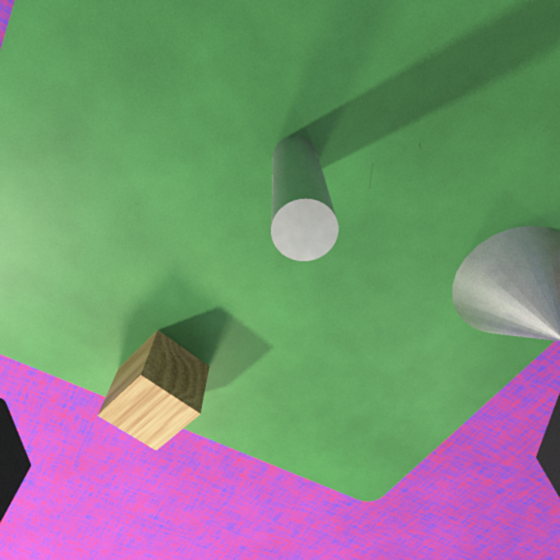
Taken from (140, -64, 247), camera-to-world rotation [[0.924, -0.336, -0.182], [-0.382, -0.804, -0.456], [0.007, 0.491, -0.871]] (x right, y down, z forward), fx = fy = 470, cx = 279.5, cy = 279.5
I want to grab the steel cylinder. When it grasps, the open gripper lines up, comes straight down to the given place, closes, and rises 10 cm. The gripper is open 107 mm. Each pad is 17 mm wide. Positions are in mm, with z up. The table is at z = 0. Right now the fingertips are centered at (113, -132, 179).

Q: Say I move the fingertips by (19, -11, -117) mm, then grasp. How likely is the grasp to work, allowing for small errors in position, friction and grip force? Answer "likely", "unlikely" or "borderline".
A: borderline

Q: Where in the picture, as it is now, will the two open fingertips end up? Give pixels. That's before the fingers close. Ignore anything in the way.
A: (204, 224) and (457, 220)

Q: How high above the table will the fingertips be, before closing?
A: 62 mm
